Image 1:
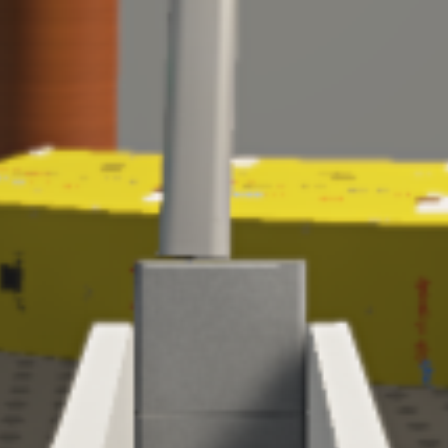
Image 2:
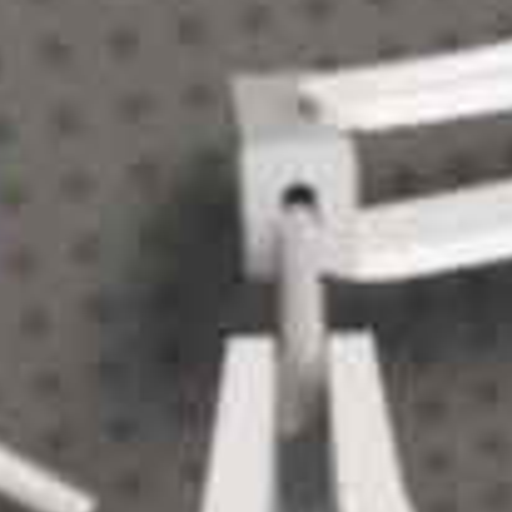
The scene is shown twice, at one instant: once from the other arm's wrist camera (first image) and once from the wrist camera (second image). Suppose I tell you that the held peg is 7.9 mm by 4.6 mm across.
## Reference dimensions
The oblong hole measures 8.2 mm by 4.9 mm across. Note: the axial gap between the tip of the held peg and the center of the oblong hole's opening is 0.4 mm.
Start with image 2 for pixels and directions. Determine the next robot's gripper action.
Swing the held peg's rear end 4° to the right and 3° further from the camera, pivoting on its tip. Shift the held peg 1.2 mm to the right and 2.8 mm nearer to the camera. Then slide it straight in.
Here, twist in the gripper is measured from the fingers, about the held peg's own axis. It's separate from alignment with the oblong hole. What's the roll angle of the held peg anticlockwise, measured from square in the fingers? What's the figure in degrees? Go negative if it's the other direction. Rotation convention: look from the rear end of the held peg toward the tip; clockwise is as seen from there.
0
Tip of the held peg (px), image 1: [193, 257]
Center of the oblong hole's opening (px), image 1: [220, 261]
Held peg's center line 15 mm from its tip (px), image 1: [198, 126]
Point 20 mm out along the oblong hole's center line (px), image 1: [220, 84]
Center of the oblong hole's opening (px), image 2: [300, 211]
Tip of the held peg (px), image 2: [297, 233]
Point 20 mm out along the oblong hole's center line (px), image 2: [314, 259]
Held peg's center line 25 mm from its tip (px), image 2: [299, 292]
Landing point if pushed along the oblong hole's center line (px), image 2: [297, 233]
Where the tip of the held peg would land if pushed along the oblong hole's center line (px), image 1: [193, 261]
